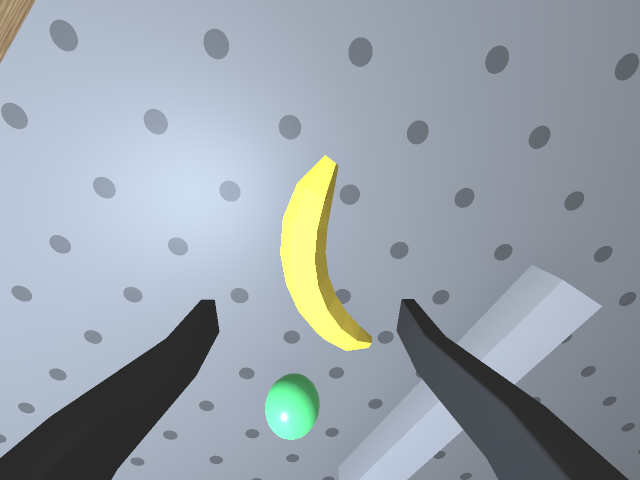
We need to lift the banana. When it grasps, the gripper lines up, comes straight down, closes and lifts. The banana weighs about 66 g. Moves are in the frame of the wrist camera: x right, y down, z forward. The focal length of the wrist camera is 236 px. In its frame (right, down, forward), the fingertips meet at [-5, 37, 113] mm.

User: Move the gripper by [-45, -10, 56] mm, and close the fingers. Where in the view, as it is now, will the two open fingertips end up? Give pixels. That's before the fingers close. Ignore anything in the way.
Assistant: [187, 277] and [310, 277]

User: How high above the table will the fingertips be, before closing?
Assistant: 6 mm

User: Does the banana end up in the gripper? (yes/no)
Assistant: no
